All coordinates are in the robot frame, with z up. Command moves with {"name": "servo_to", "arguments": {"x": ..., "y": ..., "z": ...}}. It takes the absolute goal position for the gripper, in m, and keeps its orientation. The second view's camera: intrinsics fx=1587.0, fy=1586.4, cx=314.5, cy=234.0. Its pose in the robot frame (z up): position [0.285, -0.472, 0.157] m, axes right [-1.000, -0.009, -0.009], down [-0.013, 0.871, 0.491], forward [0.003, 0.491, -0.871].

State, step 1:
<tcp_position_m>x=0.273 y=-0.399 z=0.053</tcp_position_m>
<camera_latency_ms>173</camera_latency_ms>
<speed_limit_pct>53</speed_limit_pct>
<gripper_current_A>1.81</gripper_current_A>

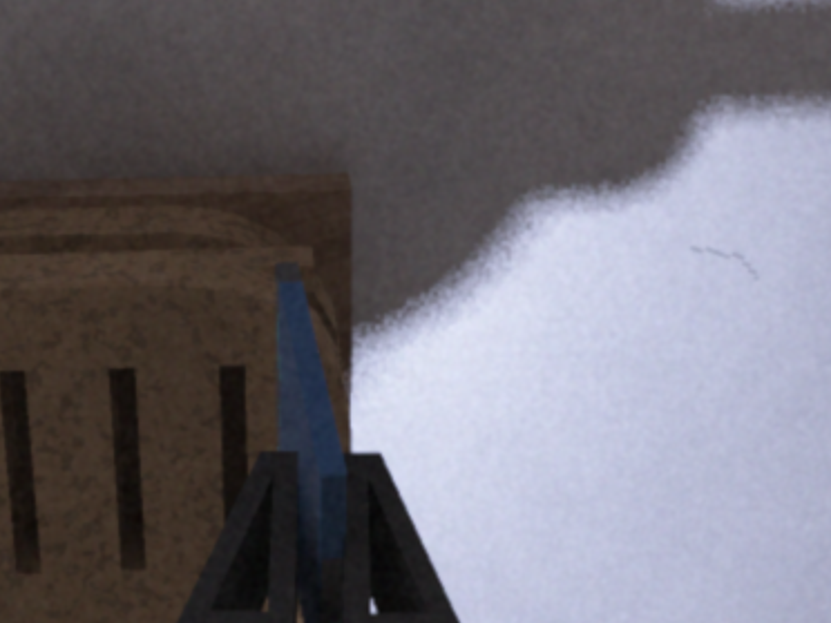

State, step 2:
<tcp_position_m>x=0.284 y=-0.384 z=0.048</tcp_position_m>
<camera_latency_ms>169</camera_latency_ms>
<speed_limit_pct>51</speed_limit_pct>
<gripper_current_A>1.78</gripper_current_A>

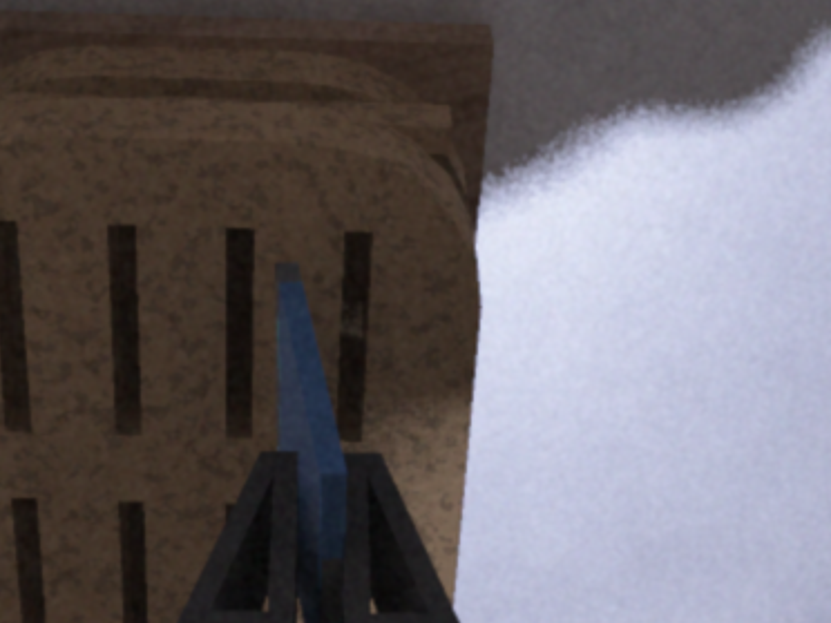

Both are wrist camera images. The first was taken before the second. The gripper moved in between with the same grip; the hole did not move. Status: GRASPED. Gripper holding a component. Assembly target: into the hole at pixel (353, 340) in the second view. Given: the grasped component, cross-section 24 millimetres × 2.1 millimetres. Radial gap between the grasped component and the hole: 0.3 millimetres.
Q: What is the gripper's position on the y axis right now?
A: -0.384
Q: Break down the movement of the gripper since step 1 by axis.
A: x=0.011 y=0.015 z=-0.005
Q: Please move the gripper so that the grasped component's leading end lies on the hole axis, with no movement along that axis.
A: {"name": "servo_to", "arguments": {"x": 0.278, "y": -0.385, "z": 0.048}}
